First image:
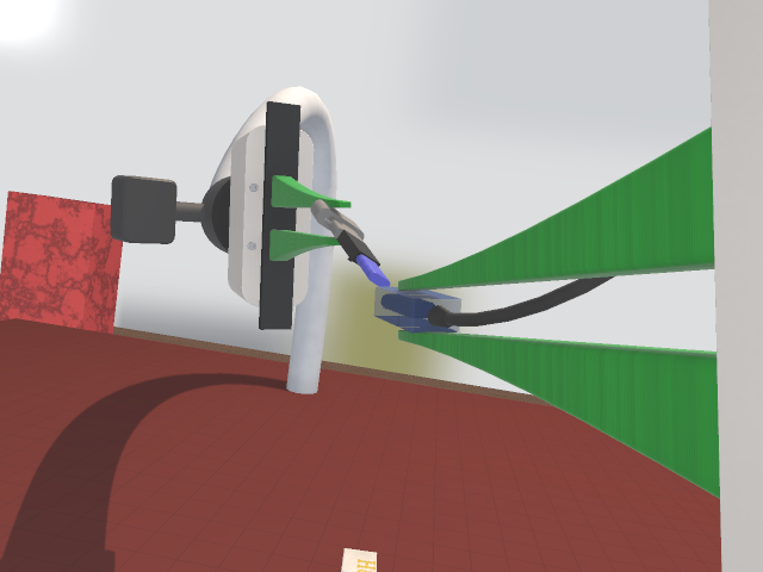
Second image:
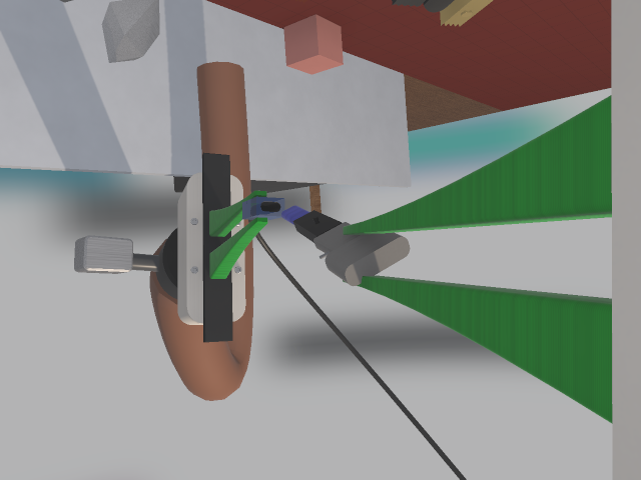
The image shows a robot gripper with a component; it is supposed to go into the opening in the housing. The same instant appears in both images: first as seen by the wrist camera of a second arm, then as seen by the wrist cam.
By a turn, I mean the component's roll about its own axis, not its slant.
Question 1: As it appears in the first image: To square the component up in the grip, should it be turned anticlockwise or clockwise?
anticlockwise

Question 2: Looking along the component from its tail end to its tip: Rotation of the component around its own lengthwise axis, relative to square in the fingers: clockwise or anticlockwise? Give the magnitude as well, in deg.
anticlockwise, 30 degrees

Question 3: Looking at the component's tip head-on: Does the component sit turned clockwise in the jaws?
yes

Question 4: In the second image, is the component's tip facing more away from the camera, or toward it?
away

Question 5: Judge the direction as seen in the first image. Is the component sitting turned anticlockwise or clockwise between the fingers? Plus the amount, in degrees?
clockwise, 30 degrees
